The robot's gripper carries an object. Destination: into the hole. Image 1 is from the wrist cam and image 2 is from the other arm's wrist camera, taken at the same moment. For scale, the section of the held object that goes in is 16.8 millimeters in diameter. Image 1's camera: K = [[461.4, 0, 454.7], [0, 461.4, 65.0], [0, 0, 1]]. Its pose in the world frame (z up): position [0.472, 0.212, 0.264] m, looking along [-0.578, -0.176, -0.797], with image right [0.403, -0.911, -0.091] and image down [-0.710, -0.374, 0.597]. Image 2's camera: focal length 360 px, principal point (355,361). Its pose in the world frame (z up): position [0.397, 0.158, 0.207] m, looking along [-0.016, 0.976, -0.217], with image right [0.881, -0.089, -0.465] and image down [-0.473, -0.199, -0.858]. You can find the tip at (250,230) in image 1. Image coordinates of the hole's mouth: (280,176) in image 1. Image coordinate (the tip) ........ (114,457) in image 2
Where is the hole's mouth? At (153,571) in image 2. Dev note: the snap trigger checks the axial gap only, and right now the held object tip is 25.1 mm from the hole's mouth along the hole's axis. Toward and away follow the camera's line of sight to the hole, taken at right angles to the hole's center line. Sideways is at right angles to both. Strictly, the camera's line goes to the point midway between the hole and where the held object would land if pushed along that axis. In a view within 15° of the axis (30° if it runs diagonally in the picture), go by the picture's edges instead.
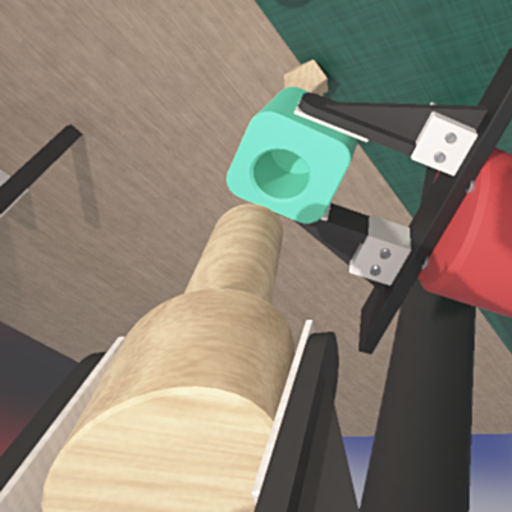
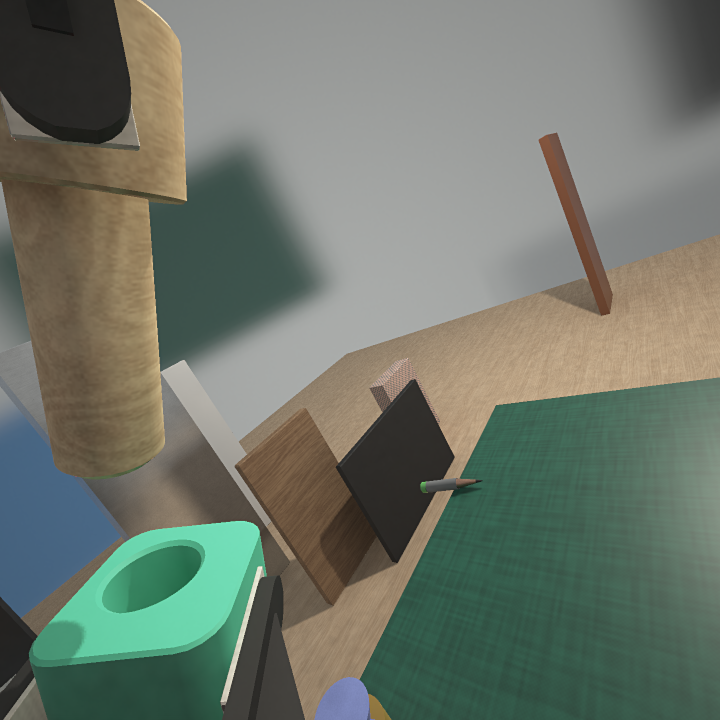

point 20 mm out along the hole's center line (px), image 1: (256,212)
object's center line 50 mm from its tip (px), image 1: (202,384)
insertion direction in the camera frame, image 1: [-0.04, -0.27, 0.96]
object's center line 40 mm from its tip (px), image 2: (86,227)
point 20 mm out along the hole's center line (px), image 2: (133,479)
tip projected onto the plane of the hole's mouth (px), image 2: (141,576)
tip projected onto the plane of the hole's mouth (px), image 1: (281,181)

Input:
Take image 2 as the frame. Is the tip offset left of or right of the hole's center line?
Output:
left

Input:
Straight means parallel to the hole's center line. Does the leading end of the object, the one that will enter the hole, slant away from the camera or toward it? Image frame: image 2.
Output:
away

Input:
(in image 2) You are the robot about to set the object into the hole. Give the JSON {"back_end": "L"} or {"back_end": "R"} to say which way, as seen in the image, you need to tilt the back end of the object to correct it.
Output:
{"back_end": "L"}

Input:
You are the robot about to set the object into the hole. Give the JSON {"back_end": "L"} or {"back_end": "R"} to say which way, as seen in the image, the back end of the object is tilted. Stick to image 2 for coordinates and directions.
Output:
{"back_end": "R"}
